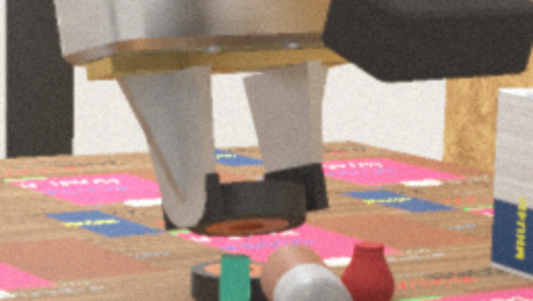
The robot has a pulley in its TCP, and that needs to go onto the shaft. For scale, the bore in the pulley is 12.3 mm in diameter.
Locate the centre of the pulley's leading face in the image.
[247, 227]

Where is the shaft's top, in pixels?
[235, 255]

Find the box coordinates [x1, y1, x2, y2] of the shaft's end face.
[220, 253, 250, 258]

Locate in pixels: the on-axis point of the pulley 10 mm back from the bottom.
[245, 197]

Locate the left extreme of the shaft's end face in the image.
[220, 255]

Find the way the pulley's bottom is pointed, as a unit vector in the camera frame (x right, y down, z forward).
[0.09, 0.98, -0.15]

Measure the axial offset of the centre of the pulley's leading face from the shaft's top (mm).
10.0 mm

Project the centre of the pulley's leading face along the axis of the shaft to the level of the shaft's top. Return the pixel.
[246, 256]

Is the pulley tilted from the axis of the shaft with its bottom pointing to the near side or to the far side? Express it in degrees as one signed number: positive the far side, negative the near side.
-20

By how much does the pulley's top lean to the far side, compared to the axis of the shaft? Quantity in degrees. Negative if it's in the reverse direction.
20

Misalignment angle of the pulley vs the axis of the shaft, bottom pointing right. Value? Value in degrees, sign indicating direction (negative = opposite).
6

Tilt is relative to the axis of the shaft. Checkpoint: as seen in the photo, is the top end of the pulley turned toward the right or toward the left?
left

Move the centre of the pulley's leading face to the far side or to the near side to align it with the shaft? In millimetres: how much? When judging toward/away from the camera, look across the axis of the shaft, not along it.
Unclear from this view: somewhere between 6.0 mm to the near side and 9.0 mm to the far side. A closer look or another angle would help.
